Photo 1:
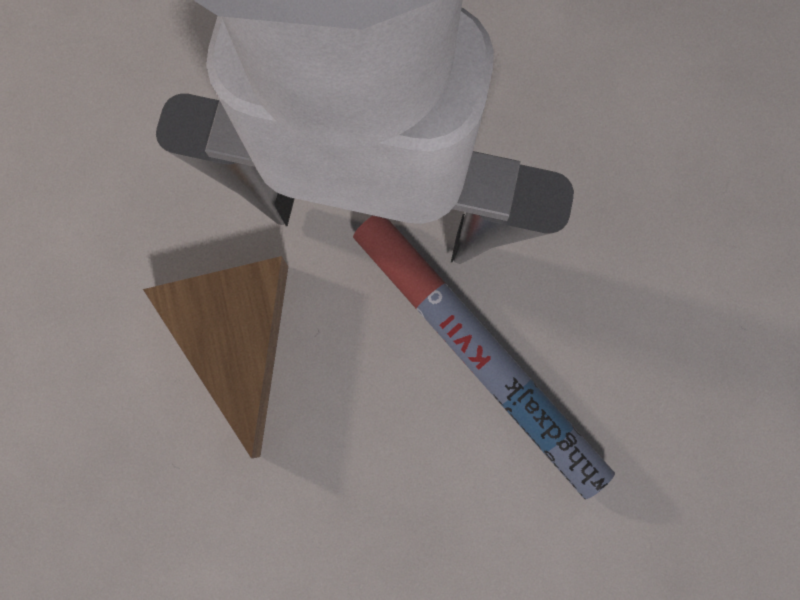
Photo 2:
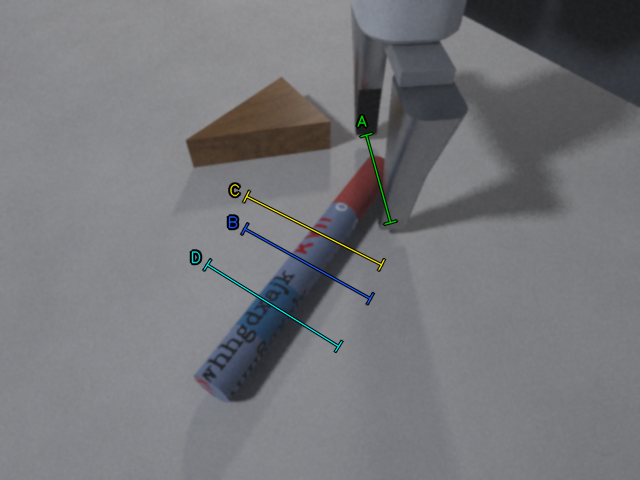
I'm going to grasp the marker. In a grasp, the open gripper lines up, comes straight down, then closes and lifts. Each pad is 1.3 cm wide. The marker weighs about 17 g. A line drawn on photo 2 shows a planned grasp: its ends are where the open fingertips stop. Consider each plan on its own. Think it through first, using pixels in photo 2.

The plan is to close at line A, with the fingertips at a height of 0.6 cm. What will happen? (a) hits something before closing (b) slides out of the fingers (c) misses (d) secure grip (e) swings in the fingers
Open fingertips: (366, 135) and (390, 222)
Way in: clear.
The fingers overlap it by 1.1 cm from their tips.
They meet a corner or a slope.
That's too steep for friction to hold.
Answer: b

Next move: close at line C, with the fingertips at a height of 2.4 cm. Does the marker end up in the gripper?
Open fingertips: (246, 196) and (381, 264)
Way in: clear.
Between the pads: nothing. They close 0.8 cm short of it.
Answer: No.
